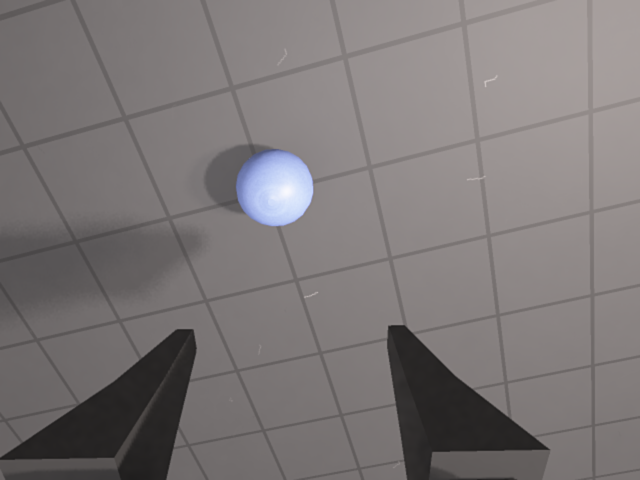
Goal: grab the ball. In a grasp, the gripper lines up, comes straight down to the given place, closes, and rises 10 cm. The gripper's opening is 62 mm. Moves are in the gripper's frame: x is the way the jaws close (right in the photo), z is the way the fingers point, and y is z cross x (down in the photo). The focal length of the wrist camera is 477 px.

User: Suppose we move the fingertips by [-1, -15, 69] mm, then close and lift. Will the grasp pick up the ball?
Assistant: No

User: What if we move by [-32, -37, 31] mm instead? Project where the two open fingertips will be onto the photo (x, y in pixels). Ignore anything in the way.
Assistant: [109, 197] and [288, 194]

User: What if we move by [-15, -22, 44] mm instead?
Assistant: [174, 222] and [335, 219]

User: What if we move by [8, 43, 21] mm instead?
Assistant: [241, 392] and [395, 389]

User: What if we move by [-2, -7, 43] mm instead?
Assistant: [211, 256] and [368, 253]

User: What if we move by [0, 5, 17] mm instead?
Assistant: [208, 321] and [380, 317]

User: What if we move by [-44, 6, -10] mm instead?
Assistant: [50, 378] and [250, 374]

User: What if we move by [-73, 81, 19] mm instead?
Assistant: [62, 463] and [204, 461]
